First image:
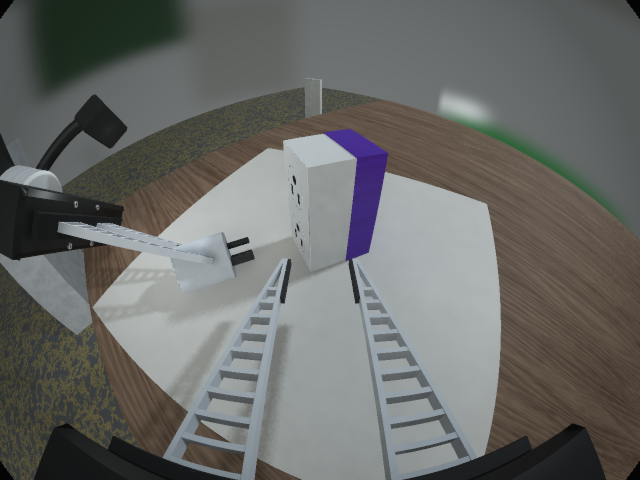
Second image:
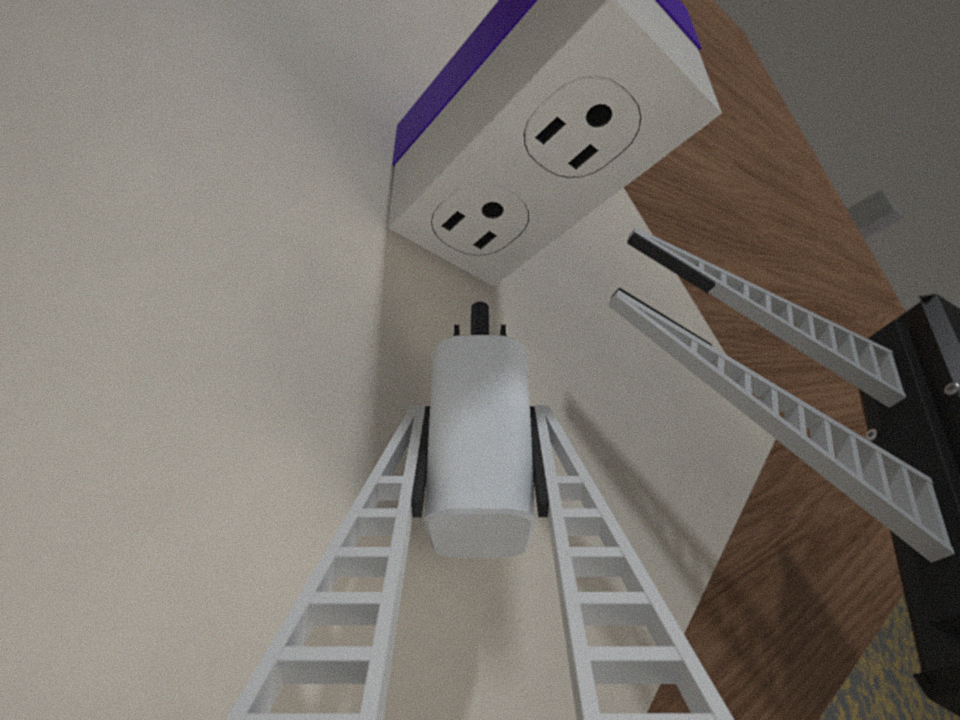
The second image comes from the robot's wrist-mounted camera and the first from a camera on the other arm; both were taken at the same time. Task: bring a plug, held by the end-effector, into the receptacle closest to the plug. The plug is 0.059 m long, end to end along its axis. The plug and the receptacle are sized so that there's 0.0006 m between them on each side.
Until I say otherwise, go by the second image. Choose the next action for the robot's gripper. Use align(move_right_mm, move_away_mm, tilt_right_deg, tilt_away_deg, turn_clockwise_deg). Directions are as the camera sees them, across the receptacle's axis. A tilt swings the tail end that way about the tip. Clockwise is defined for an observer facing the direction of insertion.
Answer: align(0.0, 0.2, 0, 0, 40)
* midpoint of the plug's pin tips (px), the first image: (251, 247)
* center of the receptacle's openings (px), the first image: (298, 233)
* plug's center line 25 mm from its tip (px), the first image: (219, 257)
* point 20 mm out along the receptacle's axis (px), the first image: (273, 240)
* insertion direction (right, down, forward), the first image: [0.91, -0.29, 0.29]
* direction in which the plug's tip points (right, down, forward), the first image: [0.91, -0.29, 0.29]
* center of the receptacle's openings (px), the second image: (479, 221)
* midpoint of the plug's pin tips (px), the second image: (480, 319)
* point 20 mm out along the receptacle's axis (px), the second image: (479, 270)
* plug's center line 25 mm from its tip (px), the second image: (480, 400)
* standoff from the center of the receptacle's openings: 37.5 mm
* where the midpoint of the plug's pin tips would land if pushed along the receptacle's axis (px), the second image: (480, 221)
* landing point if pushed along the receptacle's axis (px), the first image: (298, 232)
